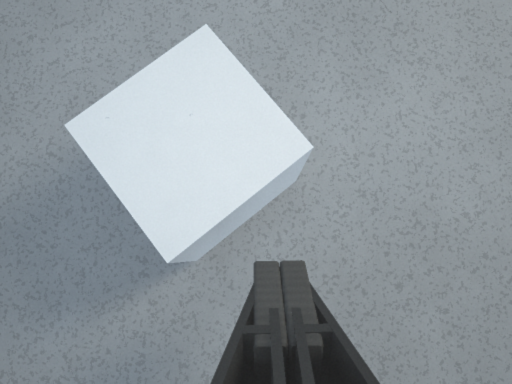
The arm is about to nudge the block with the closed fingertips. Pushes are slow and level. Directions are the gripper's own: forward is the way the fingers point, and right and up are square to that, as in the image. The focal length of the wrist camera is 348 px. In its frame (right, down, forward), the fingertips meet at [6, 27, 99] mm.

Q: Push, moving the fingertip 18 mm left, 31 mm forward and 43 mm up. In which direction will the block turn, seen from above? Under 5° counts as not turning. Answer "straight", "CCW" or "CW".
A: CCW

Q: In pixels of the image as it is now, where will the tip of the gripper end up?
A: [214, 111]

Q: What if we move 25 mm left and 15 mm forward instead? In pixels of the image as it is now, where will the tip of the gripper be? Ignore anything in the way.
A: [197, 257]
